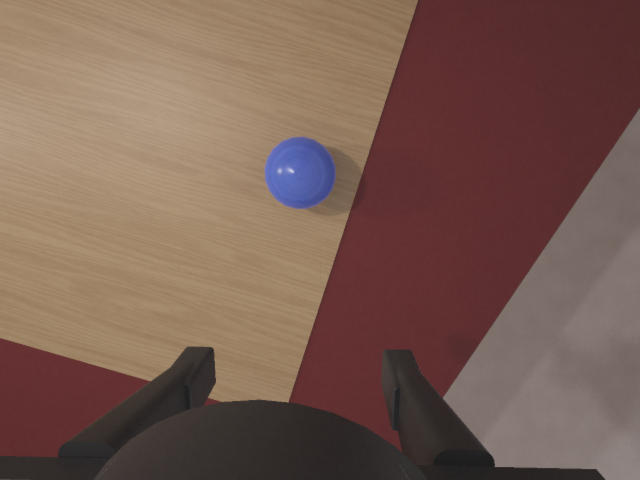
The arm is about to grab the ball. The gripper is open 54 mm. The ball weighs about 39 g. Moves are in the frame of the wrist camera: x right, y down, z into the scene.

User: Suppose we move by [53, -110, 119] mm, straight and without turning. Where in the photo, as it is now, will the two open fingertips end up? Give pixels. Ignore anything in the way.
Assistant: [349, 132] and [432, 132]

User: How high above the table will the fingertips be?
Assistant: 39 mm

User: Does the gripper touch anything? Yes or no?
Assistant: No
